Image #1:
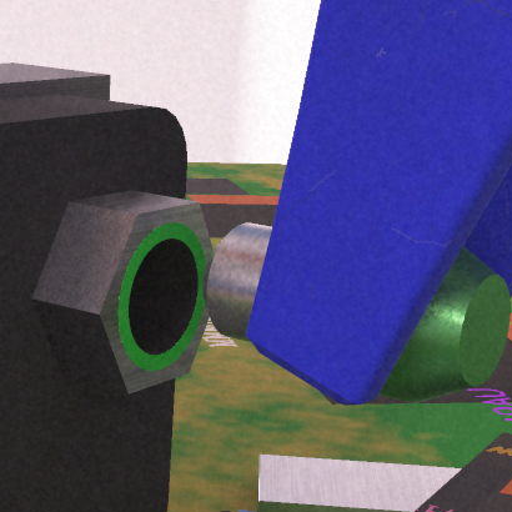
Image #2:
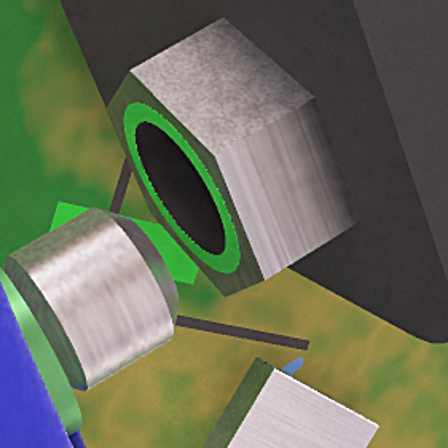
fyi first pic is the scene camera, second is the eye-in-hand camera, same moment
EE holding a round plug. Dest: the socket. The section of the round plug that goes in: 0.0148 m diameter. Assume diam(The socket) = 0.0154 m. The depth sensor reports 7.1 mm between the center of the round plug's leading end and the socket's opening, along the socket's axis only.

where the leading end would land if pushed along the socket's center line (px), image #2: [207, 226]
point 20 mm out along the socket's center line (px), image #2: [8, 289]
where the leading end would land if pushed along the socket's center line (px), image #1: [181, 268]
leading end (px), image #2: [148, 262]
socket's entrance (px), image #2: [179, 188]
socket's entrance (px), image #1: [164, 297]
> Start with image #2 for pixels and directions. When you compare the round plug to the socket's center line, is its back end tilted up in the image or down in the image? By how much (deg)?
1° up
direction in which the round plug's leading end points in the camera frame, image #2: [0.86, -0.48, 0.18]
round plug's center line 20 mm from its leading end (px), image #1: [361, 305]
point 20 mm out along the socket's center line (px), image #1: [295, 326]
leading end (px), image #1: [226, 277]
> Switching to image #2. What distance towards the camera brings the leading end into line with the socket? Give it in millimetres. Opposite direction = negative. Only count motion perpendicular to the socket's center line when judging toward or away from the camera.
-1.3
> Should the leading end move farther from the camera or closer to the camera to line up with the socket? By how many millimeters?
1.3 mm farther
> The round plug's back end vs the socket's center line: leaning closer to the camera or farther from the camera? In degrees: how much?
1° closer
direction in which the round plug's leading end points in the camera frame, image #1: [-0.79, -0.20, 0.58]
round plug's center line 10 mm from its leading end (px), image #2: [61, 314]
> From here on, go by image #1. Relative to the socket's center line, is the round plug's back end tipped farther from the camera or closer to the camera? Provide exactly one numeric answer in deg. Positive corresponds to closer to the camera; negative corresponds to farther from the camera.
1
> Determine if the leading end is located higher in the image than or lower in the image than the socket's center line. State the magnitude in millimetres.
4.1 mm higher
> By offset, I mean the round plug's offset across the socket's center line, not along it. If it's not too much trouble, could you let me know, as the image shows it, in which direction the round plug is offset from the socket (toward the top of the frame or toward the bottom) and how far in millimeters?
Toward the top of the frame, 4.1 mm
